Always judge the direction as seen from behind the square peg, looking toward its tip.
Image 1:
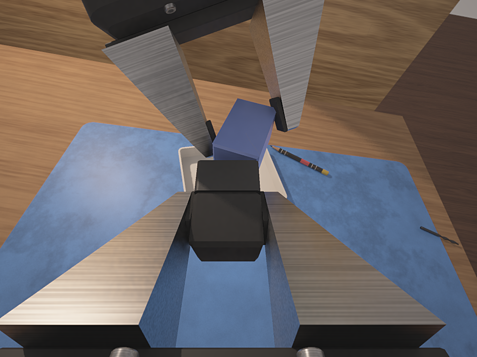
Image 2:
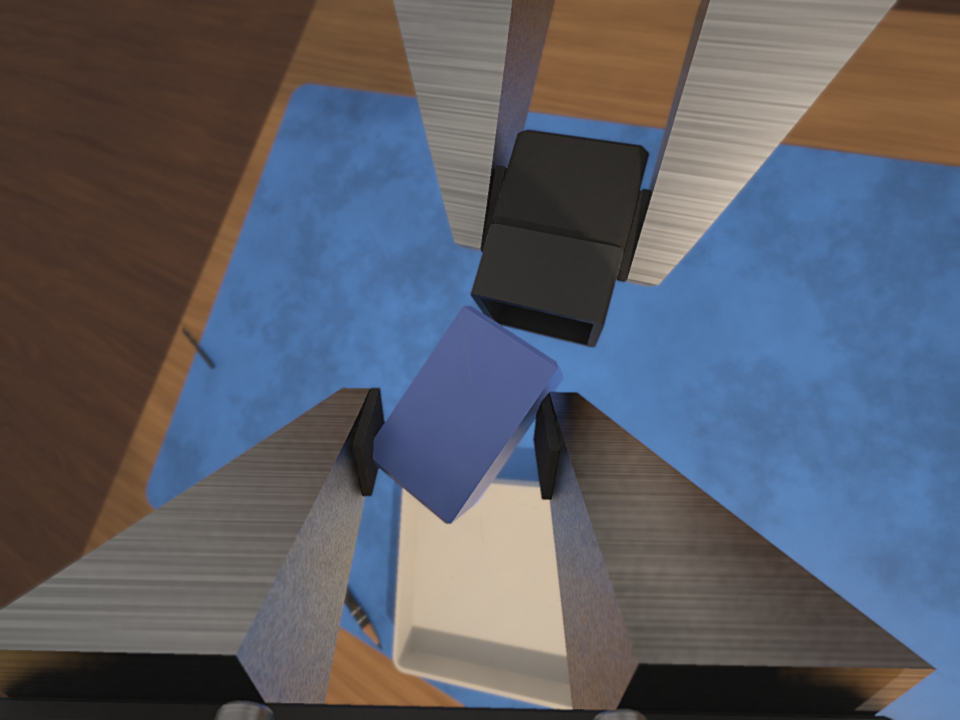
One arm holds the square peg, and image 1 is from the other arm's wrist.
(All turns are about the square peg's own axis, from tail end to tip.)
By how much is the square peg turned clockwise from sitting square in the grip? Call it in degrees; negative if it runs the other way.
-17.0

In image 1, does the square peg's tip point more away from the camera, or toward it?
toward
